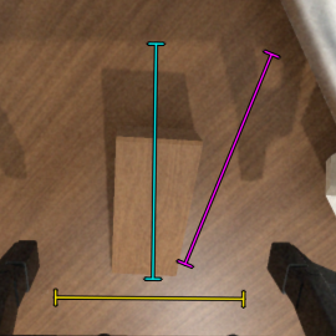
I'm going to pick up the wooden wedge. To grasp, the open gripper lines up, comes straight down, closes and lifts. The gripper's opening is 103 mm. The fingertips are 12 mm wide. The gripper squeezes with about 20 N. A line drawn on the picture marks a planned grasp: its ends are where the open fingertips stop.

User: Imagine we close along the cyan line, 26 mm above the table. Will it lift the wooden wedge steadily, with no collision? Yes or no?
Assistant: No
